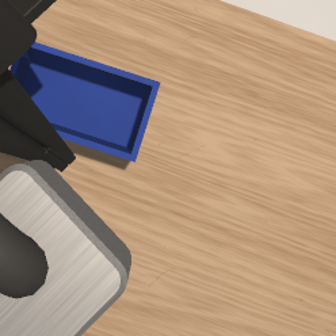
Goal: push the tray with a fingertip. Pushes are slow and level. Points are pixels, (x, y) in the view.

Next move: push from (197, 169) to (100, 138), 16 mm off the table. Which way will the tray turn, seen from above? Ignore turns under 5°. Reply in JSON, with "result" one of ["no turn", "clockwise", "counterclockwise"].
{"result": "clockwise"}
